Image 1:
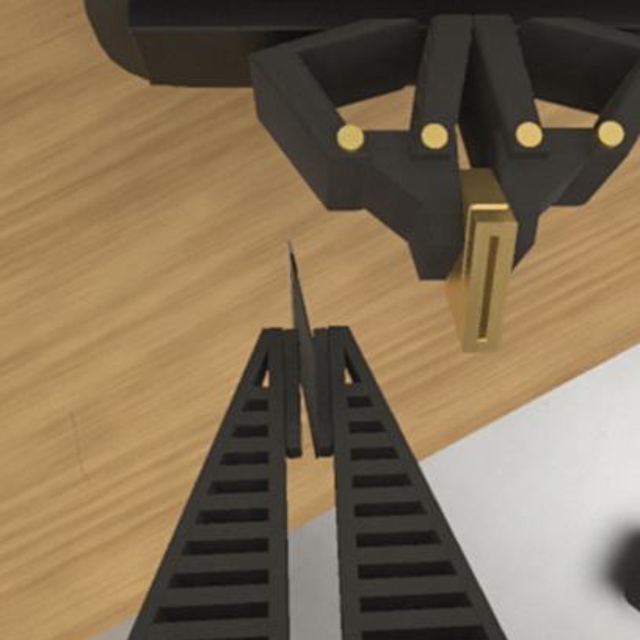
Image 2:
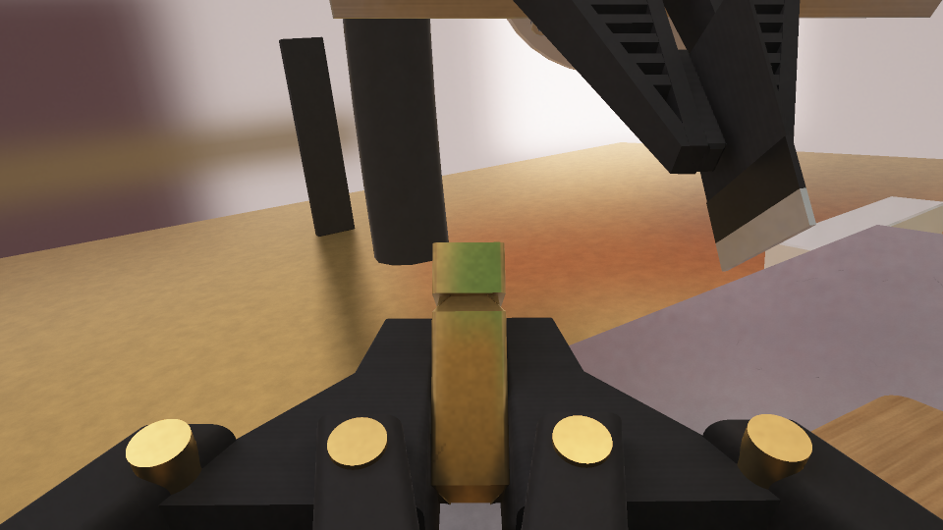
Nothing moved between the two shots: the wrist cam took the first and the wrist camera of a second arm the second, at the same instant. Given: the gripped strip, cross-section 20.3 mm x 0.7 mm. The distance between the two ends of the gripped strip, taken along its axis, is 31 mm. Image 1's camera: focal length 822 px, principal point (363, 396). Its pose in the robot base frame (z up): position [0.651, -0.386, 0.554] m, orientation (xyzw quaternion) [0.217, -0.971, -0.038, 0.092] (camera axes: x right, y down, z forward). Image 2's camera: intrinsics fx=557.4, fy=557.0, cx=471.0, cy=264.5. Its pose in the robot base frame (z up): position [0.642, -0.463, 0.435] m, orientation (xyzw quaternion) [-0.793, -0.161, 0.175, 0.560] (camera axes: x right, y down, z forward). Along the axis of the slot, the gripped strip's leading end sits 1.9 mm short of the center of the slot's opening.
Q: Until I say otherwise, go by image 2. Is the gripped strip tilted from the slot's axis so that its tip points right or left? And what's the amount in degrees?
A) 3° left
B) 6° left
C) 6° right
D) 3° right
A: C
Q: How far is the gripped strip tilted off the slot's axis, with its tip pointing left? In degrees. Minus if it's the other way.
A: -6
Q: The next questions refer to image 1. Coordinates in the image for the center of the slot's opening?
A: (488, 291)
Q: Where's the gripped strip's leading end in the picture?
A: (291, 293)
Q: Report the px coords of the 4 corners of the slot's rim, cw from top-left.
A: (491, 237), (499, 237), (486, 340), (478, 340)
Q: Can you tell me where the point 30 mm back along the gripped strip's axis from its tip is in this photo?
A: (314, 404)
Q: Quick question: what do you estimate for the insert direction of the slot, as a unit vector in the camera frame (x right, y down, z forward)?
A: [-0.08, -0.62, 0.78]
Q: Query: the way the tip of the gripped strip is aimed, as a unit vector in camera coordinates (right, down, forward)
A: [-0.18, -0.62, 0.76]
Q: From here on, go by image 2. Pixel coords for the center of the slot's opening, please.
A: (468, 272)
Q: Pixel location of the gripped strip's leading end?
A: (762, 251)
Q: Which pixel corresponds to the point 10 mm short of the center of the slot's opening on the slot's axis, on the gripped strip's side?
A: (468, 193)
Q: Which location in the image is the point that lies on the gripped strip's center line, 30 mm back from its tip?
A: (707, 33)
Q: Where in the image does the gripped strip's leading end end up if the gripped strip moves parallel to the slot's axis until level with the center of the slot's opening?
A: (764, 267)
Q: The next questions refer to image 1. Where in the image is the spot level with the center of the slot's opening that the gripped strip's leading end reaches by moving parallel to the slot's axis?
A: (291, 288)
